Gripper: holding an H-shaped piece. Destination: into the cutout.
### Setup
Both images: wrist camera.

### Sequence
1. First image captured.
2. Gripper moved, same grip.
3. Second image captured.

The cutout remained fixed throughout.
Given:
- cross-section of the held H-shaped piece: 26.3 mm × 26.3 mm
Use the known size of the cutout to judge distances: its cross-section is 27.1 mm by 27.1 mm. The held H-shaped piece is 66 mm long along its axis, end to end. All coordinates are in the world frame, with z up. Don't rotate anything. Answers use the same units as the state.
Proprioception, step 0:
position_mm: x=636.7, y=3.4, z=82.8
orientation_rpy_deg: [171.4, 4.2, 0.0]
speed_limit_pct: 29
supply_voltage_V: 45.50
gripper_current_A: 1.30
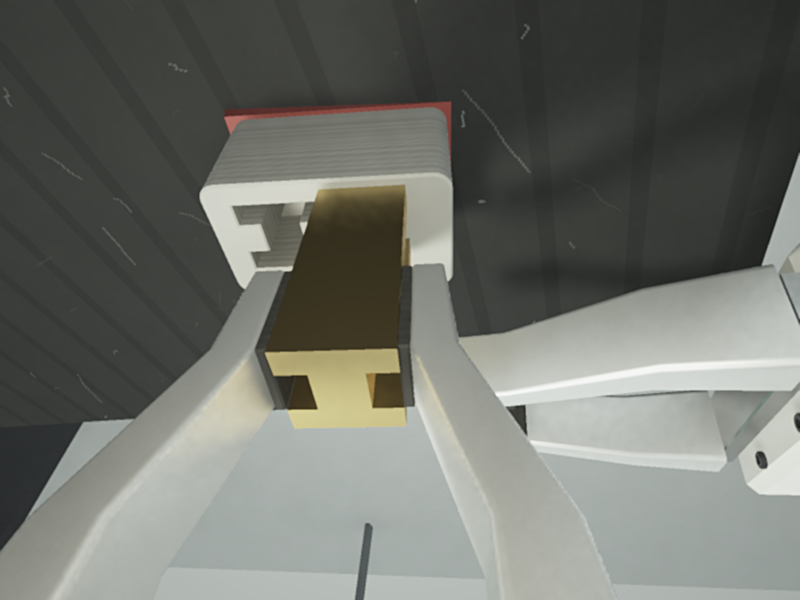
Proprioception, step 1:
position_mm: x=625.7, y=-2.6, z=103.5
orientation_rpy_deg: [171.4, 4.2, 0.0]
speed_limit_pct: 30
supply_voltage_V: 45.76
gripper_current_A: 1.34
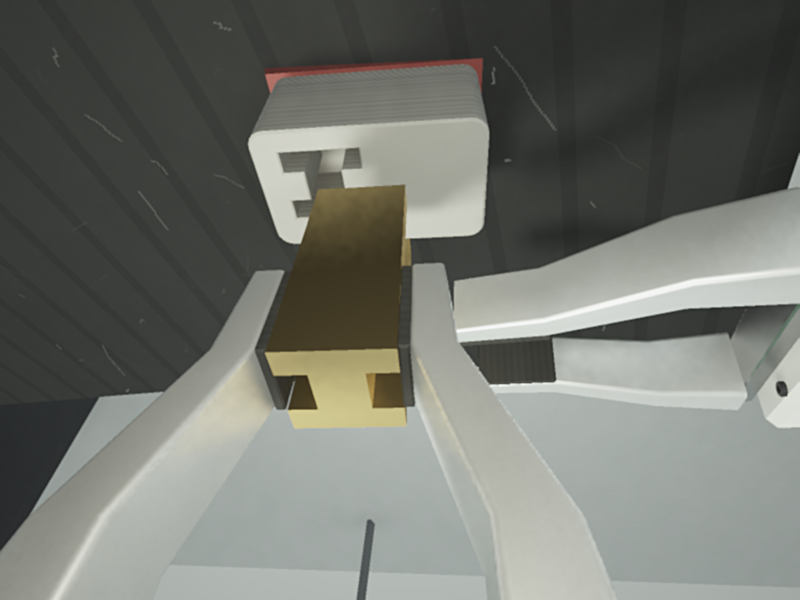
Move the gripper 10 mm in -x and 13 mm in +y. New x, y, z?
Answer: x=615.7, y=10.4, z=103.5
